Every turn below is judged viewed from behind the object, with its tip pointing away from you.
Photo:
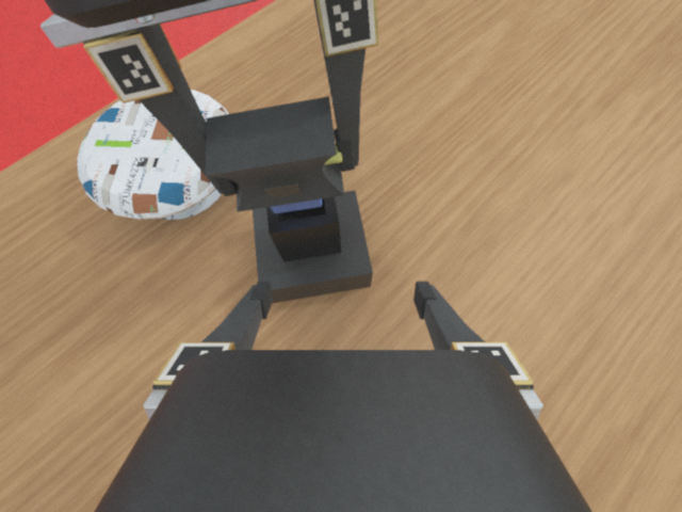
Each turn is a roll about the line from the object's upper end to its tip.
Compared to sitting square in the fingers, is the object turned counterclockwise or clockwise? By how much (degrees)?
Clockwise, 3°
